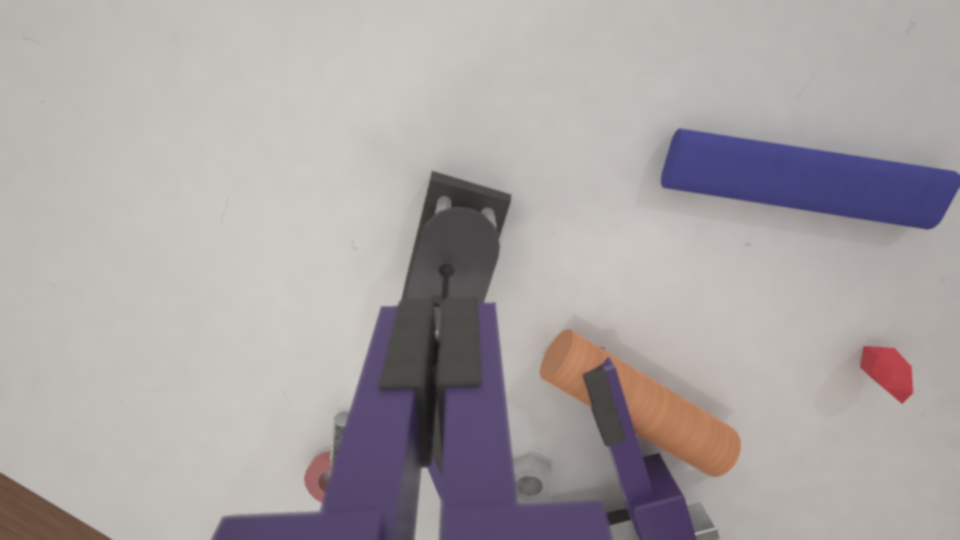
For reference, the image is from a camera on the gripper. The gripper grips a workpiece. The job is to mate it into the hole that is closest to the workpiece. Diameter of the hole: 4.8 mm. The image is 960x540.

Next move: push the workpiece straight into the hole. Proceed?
Yes. It's lined up and straight, so guide it straight in.
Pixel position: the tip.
[446, 272]
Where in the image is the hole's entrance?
[446, 271]
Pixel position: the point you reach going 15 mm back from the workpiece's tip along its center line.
[444, 292]
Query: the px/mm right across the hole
2.9
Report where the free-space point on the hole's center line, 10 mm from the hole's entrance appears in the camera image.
[445, 283]
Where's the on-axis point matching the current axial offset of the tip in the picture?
[446, 272]
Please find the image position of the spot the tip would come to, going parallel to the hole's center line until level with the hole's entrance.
[446, 271]
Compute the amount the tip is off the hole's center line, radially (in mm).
0 mm
